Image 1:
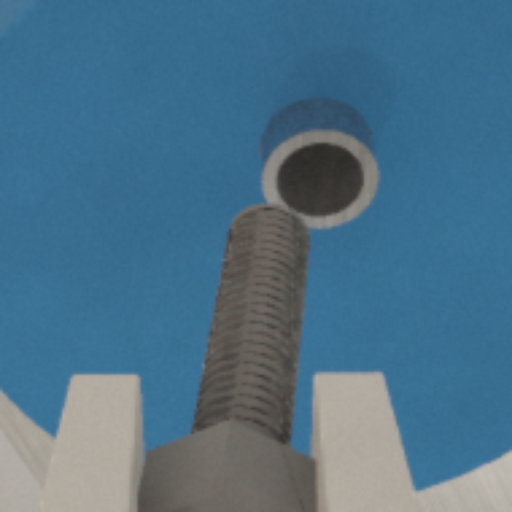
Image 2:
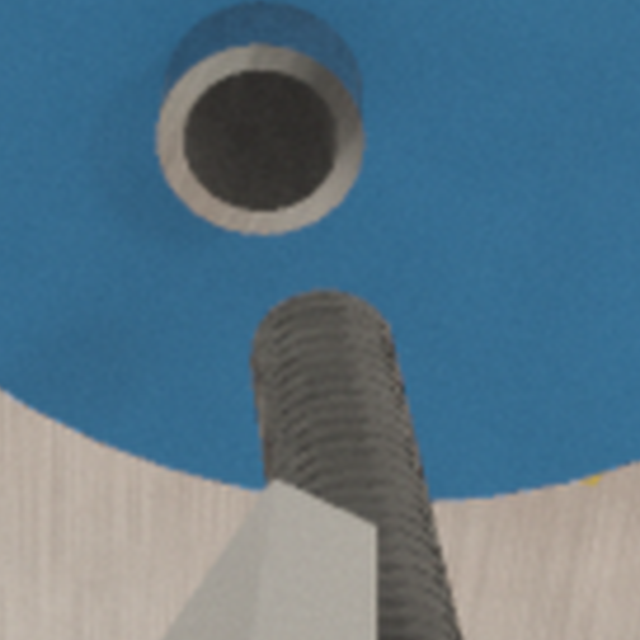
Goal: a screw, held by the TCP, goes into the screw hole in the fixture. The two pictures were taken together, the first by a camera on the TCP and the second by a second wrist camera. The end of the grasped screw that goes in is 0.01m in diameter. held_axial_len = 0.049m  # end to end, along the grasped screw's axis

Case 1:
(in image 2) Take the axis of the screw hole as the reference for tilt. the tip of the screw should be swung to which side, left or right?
right

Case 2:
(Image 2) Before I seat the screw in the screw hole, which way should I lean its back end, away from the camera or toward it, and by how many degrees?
Toward the camera, by 3 degrees.

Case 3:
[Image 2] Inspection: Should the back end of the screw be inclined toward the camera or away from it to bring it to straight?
The back end should be inclined 3° toward the camera.

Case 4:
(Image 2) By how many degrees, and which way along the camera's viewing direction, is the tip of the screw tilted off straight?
3° toward the camera

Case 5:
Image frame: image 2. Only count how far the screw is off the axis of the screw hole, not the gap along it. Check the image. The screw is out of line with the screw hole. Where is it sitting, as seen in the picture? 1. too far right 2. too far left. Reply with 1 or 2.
1

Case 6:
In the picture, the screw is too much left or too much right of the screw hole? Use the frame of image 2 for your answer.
Too much right

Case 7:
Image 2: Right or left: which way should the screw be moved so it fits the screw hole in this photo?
left

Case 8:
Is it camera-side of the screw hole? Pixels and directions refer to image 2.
No.
